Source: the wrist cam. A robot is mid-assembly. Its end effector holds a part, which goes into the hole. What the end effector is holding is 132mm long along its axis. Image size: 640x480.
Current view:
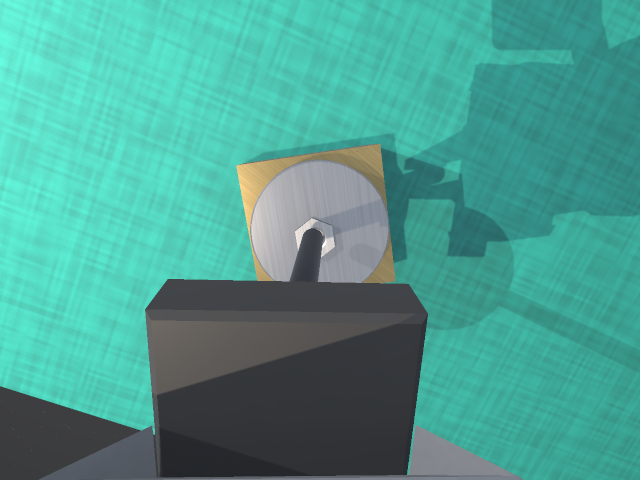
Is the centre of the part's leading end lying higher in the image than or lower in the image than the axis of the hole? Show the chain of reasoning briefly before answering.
Tip at (312, 238), hole at (315, 239)
Gap along the axis ≈ 11.2 mm
Pushed straight in, it lands at (312, 234)
Its miss has a component of 5.2 px up in the image
Scale that way ≈ 1.87 px/mm
Offset = 5.2 / 1.87 = 2.8 mm
So: higher
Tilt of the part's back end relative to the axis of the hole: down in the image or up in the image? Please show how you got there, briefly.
Tip at (312, 238)
50 mm back along its center line: (305, 274)
If it were straight, that would be at (316, 265)
The difference has a component of 8.5 px down in the image
At about 2.51 px/mm, that's 8.5 / 2.51 = 3.4 mm
Its back end leans asin(3.4 / 50) = 4° that way, so its tip points up in the image
So: down
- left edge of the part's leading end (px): (302, 238)
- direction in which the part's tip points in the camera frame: [0.04, -0.28, 0.96]
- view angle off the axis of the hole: 12 deg
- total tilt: 6 deg
